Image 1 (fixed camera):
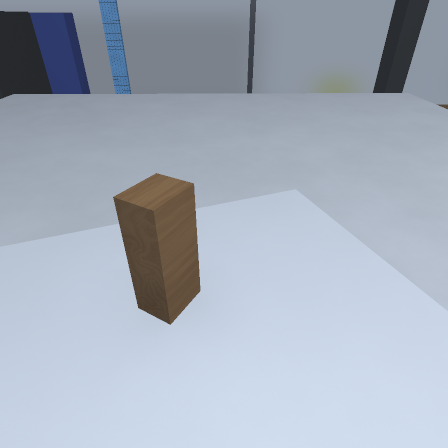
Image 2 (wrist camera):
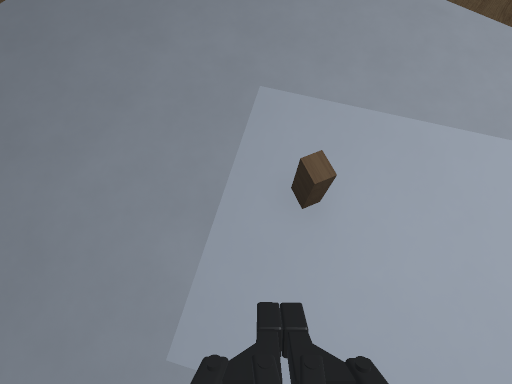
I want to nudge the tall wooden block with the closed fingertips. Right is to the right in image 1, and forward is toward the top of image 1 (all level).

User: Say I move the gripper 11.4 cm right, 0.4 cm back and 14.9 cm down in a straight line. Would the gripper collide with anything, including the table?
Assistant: No.
